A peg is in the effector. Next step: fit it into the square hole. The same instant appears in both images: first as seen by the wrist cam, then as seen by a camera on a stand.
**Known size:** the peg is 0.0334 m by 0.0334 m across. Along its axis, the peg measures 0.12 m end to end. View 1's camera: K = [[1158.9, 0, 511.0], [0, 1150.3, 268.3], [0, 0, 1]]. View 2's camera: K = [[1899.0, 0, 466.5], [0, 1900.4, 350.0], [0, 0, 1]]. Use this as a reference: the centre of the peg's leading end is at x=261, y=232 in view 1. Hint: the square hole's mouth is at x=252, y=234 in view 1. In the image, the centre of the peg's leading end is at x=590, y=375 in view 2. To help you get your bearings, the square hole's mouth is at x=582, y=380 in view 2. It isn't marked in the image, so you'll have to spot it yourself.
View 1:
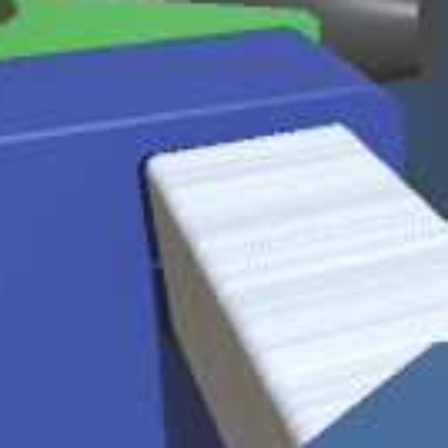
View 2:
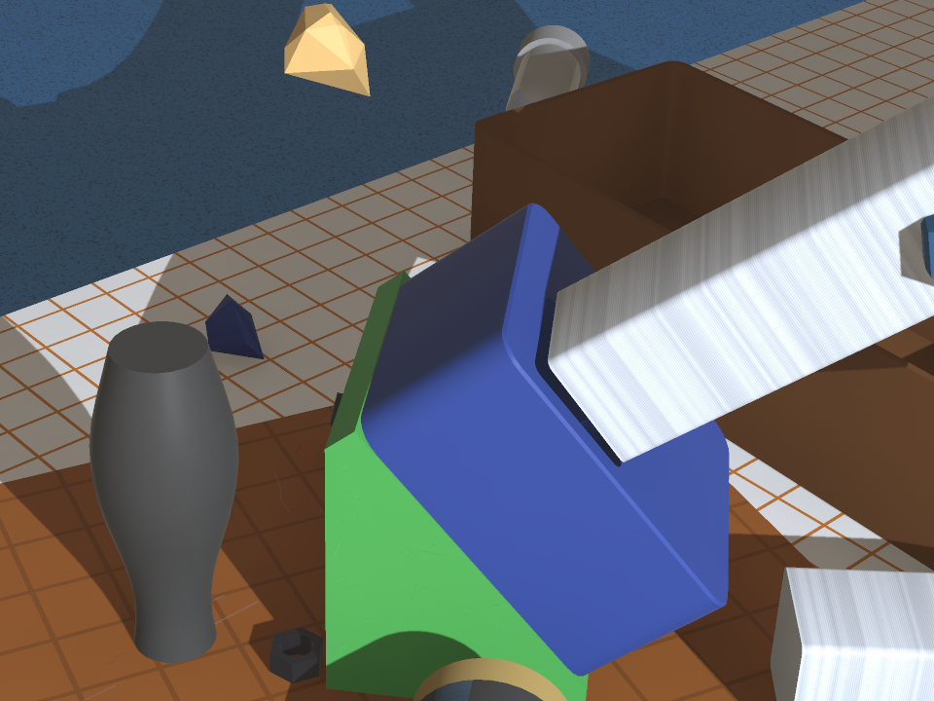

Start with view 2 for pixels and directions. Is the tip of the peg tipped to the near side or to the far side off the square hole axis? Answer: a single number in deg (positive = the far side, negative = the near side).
-0.5
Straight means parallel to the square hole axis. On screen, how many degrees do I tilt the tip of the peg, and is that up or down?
3.1°, down
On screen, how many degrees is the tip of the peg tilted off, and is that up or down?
3.1°, up
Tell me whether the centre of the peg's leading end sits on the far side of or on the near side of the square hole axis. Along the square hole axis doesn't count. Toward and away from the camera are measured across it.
Near side
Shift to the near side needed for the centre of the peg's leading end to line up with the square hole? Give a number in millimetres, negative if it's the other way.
-1.6
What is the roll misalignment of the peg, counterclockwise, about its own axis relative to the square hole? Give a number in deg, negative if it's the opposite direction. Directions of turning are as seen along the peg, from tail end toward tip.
1.9
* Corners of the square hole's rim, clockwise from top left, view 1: x=135, y=156, x=342, y=123, x=352, y=301, x=161, y=345
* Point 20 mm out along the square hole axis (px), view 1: x=291, y=282
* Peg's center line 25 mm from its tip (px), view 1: x=304, y=294
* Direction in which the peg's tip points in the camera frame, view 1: [-0.43, -0.40, 0.81]
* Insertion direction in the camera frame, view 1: [-0.48, -0.40, 0.78]
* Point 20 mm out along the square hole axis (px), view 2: x=651, y=341
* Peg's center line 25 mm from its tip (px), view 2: x=680, y=331
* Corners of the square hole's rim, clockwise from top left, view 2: x=546, y=293, x=627, y=392, x=620, y=471, x=533, y=367
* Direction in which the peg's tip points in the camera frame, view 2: [-0.81, 0.42, 0.40]
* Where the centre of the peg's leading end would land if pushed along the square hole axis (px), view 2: x=580, y=381
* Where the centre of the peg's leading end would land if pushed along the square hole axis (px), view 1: x=256, y=225
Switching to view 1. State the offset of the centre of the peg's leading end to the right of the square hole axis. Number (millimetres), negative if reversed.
0.8
